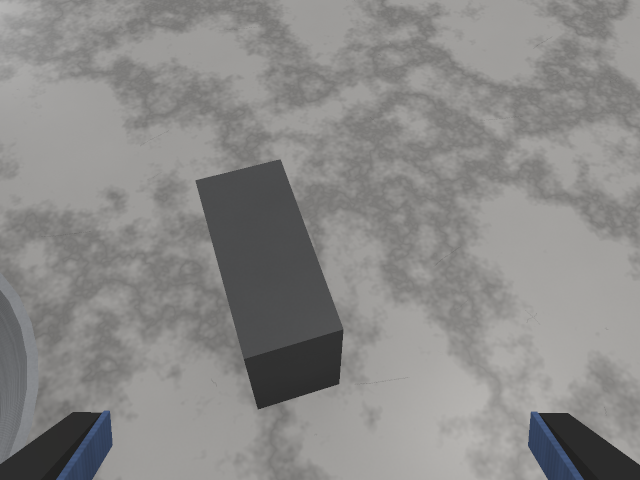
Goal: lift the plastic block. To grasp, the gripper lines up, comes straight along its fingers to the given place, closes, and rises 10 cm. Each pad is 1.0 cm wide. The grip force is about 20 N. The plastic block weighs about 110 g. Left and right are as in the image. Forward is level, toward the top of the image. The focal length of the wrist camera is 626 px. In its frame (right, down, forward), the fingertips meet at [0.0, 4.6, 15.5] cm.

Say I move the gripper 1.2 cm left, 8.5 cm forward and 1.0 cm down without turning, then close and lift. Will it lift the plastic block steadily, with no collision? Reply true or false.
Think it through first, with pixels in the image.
Open fingertips: [130, 178] and [439, 178]
Their height above the table: 6.9 cm
Way in: clear.
Between the pads: nothing. They close 1.9 cm short of it.
Answer: false

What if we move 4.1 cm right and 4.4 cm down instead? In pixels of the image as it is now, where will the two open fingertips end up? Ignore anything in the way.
[284, 467] and [621, 467]

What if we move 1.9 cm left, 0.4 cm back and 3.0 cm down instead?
[71, 471] and [434, 472]
